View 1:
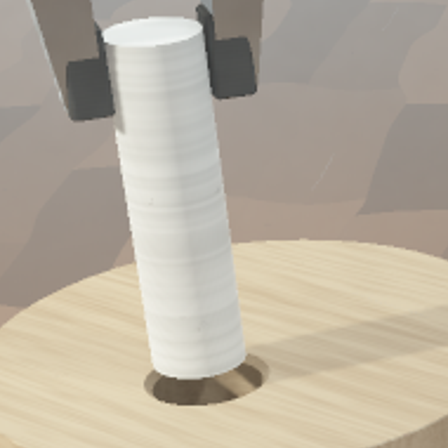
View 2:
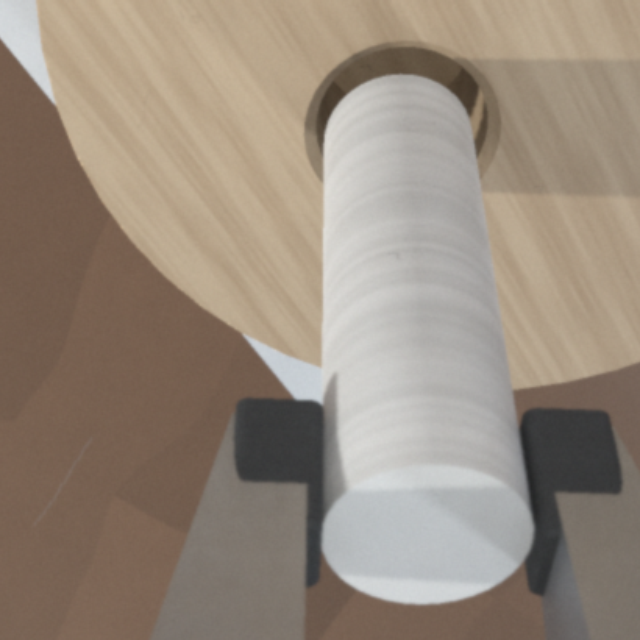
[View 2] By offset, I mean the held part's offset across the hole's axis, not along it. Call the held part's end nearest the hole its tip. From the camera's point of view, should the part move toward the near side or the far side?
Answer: Toward the far side.
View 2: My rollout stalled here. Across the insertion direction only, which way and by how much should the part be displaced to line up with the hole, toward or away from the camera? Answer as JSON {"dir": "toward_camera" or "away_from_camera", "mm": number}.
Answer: {"dir": "away_from_camera", "mm": 1.2}
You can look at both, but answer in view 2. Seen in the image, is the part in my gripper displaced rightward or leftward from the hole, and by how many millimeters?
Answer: Leftward, 0.7 mm
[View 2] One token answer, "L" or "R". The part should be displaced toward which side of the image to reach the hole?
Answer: R
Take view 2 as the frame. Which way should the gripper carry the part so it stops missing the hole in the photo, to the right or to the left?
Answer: It should carry it to the right.
